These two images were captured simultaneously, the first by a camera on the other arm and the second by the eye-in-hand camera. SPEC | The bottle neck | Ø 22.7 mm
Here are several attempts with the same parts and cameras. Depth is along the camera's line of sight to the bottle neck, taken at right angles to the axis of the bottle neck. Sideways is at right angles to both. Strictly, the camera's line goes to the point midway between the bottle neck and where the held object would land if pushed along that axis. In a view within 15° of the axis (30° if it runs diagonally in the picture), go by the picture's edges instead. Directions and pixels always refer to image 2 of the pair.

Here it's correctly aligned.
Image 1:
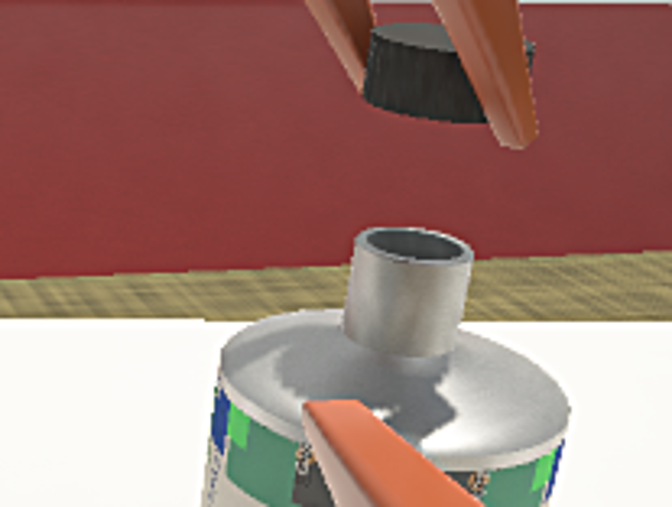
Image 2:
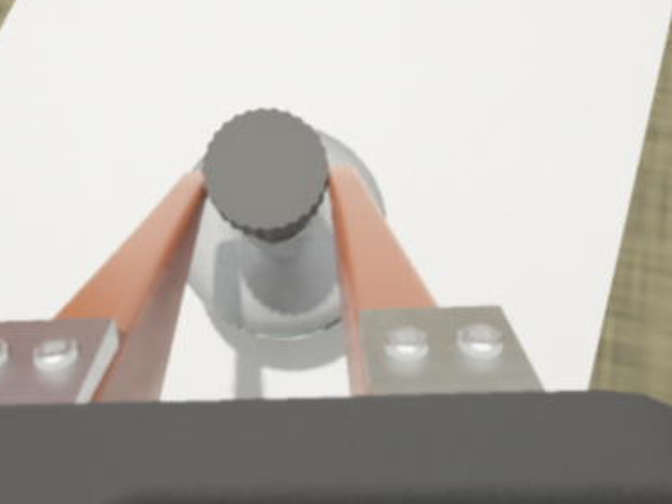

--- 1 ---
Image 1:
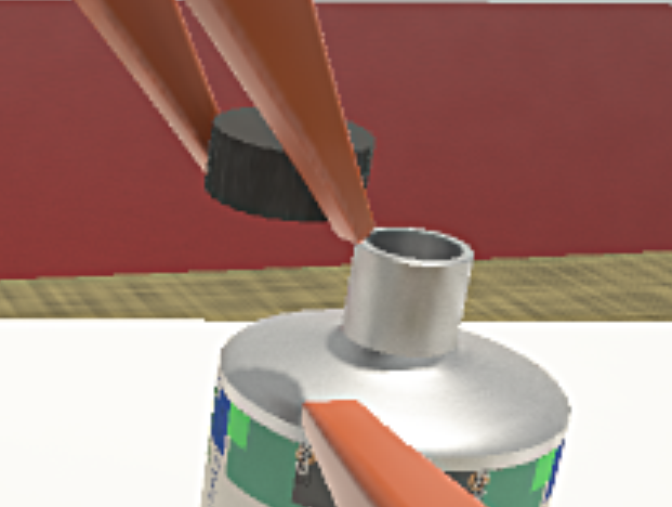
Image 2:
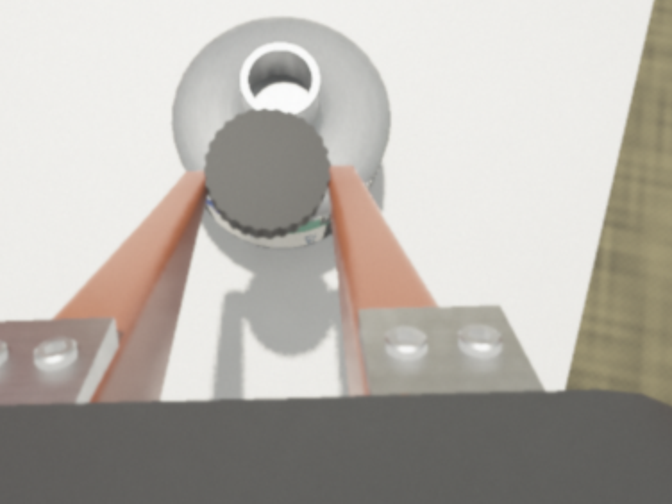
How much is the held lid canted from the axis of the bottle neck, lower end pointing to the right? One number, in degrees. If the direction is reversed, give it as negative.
-2

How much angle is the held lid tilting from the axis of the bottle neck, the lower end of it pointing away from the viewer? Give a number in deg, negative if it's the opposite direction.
0

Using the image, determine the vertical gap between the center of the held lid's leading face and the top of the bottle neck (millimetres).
12

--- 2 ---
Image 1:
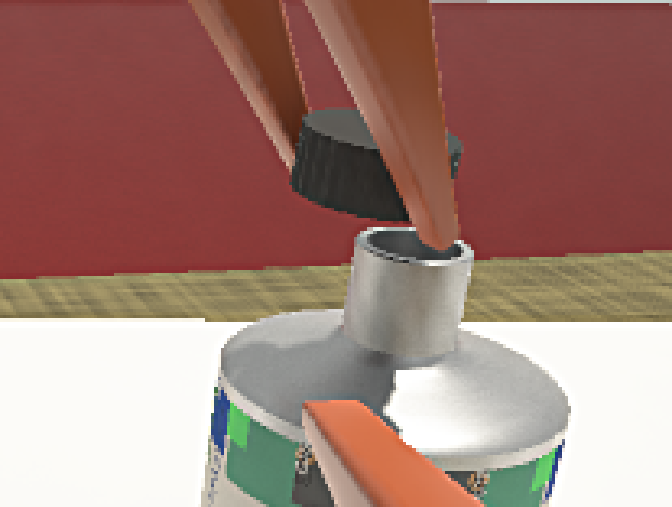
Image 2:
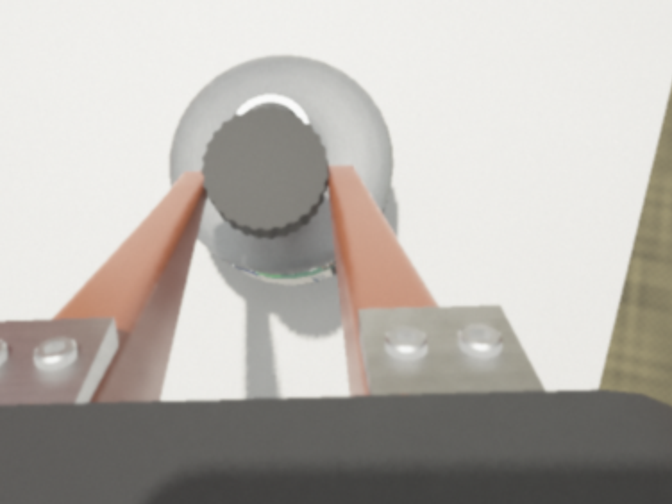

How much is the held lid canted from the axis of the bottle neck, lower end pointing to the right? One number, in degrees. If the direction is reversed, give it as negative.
-3

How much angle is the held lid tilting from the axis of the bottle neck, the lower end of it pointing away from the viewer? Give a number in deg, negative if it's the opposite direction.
-1

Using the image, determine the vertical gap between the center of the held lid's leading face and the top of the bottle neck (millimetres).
12
